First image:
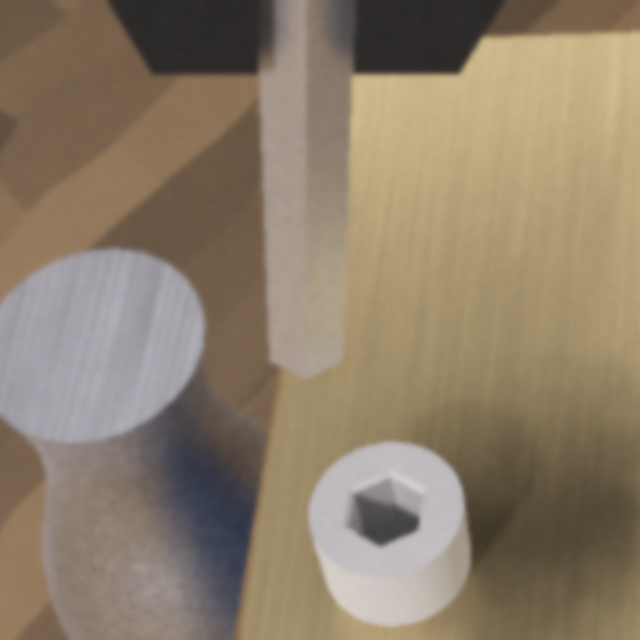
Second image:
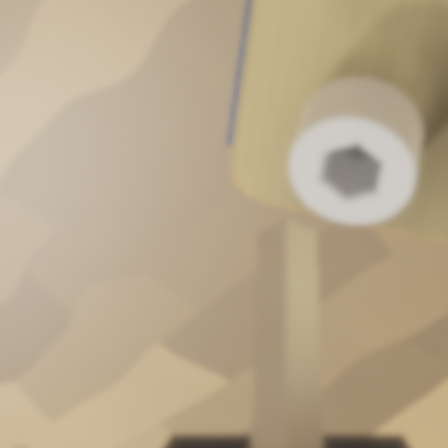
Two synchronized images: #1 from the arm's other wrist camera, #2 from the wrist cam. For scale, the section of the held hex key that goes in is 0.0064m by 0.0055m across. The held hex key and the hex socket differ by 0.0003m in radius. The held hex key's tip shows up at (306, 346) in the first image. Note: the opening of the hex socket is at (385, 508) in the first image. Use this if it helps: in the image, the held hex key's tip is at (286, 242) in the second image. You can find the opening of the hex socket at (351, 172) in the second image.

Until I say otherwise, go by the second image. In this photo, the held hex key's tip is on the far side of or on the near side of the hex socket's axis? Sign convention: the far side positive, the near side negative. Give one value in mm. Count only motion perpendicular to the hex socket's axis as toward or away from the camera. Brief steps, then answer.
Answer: The second image: leading end at (286, 242), hex socket at (351, 172)
The first image: leading end at (306, 346), hex socket at (385, 508)
Let g be the gap along the axis, d the offset away from the second image's camera, and s the offset to the right in the second image
s ≈ -4.5 mm
In the second image it looks 7.9 mm out along the axis: 0.56 g + 0.83 d + 0.02 s = 7.9
In the first image it looks 13.2 mm out along the axis: 0.55 g - 0.78 d - 0.3 s = 13.2
Solving: g = 18.0 mm, d = -2.5 mm
So: -2.5
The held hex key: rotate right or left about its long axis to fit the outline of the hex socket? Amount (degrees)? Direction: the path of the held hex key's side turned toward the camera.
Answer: 8° right
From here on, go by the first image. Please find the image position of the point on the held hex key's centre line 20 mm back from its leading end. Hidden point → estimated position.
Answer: (306, 155)
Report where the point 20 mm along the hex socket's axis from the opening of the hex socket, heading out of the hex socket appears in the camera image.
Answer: (353, 361)
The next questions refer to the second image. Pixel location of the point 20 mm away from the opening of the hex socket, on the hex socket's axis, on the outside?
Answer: (324, 287)
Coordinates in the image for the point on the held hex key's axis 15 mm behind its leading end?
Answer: (286, 351)
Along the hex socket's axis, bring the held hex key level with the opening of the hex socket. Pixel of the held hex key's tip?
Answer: (315, 141)
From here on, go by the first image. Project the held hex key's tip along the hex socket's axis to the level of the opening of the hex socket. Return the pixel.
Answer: (340, 479)
